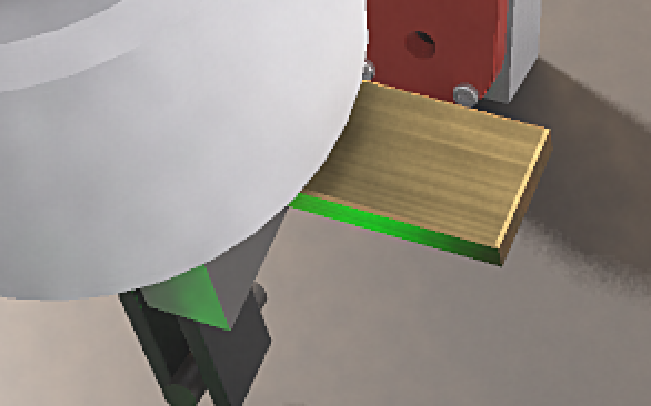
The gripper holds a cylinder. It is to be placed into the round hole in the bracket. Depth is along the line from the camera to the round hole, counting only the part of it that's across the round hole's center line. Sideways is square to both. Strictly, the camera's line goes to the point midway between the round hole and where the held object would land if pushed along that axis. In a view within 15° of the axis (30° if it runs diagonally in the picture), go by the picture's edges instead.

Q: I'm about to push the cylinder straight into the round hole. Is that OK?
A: Yes. It's lined up and straight, so slide it straight in.

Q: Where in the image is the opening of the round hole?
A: [420, 45]

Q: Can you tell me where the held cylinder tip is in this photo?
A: [251, 293]

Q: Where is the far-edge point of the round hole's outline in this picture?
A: [413, 55]

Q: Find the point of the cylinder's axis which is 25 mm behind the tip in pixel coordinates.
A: [189, 383]

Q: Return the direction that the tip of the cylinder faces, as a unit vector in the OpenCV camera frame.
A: [0.36, -0.58, 0.73]

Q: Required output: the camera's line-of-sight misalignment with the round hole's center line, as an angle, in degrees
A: 40.0°

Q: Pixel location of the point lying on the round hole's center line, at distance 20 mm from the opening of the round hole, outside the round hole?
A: [381, 102]

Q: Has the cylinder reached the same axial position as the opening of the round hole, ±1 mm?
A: no

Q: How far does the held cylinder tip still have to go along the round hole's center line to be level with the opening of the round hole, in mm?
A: 80 mm

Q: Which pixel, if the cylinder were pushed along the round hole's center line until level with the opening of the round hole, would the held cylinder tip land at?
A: [420, 45]
